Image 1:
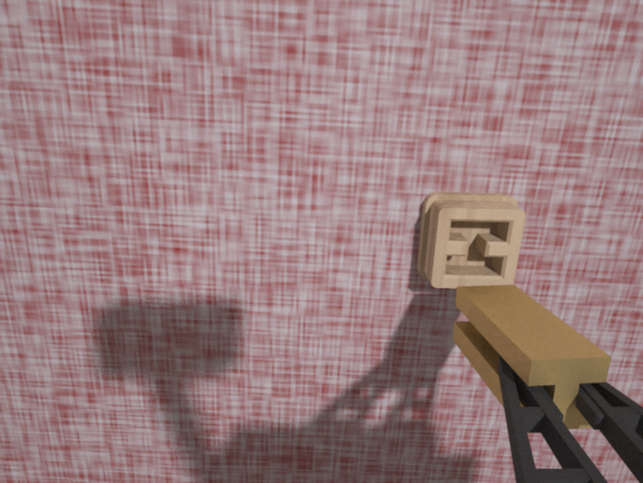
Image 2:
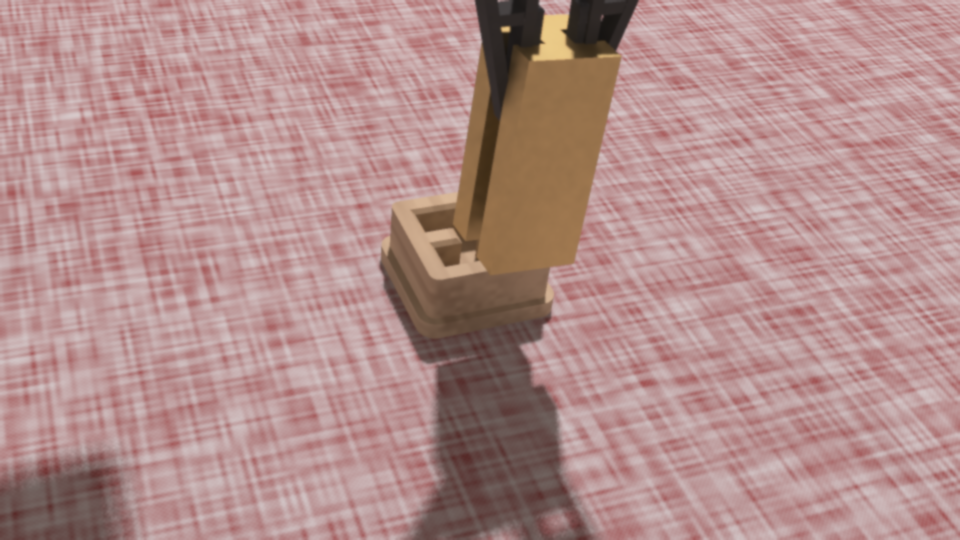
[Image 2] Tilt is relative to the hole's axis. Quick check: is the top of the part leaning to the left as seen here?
No.
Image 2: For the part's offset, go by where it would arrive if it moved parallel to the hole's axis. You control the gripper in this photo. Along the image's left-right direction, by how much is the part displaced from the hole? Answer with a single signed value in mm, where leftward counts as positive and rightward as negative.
-9.9 mm
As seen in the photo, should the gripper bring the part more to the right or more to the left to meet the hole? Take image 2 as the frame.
It should bring it more to the left.
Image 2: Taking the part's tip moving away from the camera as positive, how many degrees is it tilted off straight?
-5°
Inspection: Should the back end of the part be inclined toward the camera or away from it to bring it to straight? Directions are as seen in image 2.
The back end should be inclined 5° toward the camera.
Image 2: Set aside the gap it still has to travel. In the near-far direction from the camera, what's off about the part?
It's too near the camera.
